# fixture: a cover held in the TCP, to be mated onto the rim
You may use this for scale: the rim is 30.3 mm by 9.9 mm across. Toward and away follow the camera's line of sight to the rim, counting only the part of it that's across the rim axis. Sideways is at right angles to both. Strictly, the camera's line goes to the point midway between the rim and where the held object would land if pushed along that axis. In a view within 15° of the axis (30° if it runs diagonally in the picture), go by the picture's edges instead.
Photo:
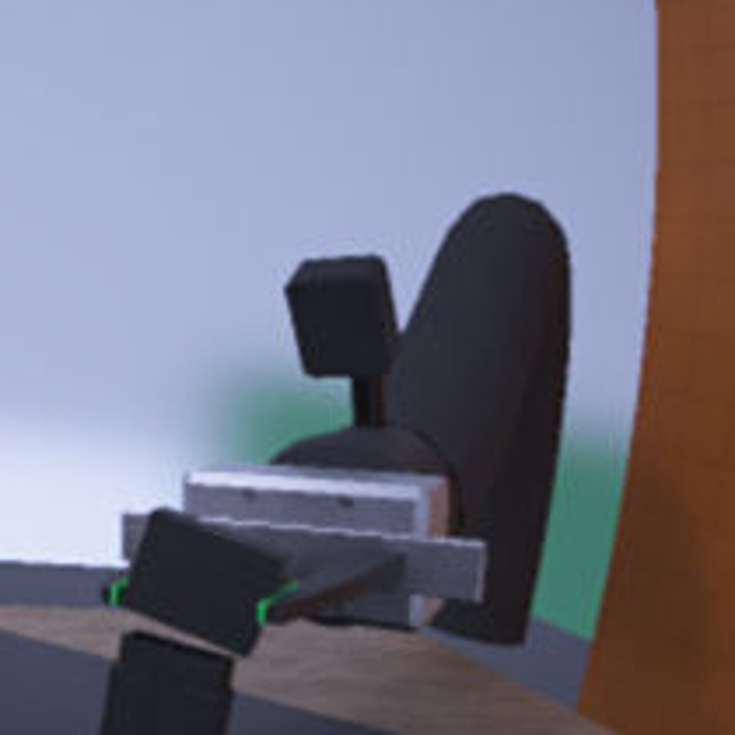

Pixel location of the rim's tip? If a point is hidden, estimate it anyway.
[178, 645]
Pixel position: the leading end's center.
[188, 627]
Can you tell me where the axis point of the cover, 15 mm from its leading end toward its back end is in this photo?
[207, 575]
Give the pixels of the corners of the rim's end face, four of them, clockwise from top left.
[121, 634], [137, 628], [236, 657], [223, 664]
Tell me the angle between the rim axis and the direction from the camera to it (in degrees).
75.4
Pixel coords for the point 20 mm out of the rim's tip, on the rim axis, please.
[191, 572]
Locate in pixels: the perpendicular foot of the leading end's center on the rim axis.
[181, 630]
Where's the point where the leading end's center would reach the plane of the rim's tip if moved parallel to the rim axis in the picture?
[185, 642]
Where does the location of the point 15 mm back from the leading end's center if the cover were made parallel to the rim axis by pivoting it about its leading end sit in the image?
[197, 573]
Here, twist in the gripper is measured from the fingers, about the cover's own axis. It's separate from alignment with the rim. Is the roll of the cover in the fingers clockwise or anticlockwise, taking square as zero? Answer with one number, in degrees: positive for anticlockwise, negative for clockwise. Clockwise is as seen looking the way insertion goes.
+12.6
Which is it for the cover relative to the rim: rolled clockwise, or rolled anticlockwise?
Anticlockwise
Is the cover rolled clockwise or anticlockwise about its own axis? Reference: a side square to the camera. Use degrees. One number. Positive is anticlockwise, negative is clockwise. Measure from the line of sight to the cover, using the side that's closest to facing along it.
-7.7
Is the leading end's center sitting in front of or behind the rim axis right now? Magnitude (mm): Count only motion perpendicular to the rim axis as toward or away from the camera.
Unclear from this view: probably between 5.0 mm in front and 10.0 mm behind. I'd look again from closer, or from another side.
